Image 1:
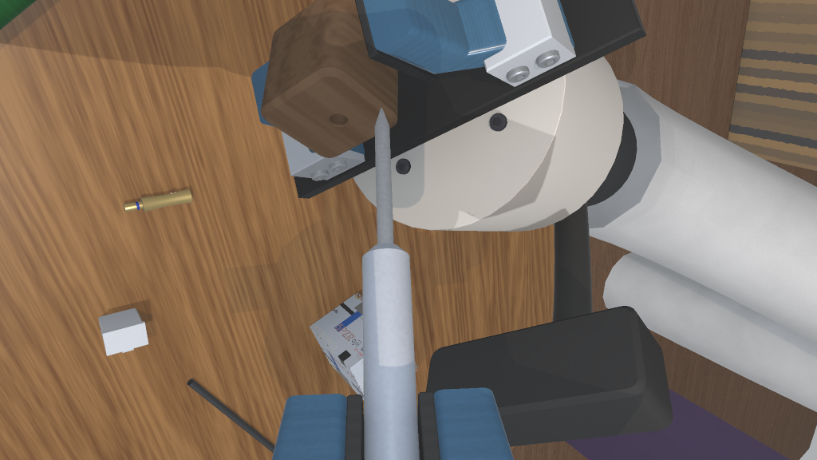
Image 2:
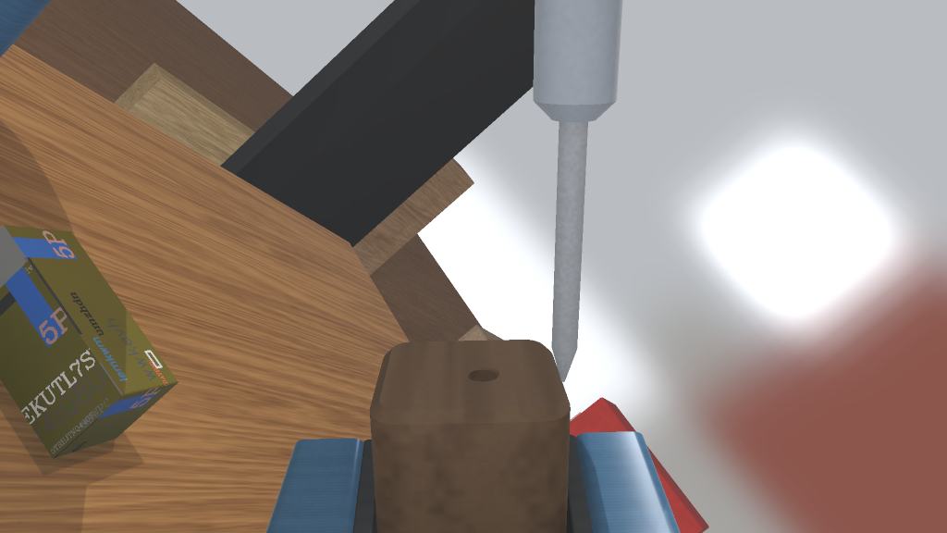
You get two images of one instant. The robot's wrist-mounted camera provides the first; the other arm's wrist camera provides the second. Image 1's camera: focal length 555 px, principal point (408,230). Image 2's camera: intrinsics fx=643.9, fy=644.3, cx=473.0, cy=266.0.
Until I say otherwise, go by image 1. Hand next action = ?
Swing the held tool's rear end 3 degrees left and 3 degrees towards the camera, pivoting on its leading end. Move the held tool 9.1 mm left and 5.0 mm away from the camera. Then push it straight in.
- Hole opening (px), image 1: (338,120)
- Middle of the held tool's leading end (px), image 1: (381,108)
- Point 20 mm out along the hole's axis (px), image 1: (332,198)
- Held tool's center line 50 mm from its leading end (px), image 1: (388,342)
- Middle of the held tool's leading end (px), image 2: (563,381)
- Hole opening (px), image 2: (482,374)
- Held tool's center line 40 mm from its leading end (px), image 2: (576,42)
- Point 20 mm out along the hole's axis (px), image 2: (481,222)
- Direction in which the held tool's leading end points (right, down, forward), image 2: [0.01, 0.94, 0.35]
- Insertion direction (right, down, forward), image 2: [0.01, 0.96, 0.28]
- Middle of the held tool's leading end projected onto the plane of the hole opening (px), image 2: (563,382)
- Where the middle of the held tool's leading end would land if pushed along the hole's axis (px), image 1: (381,108)
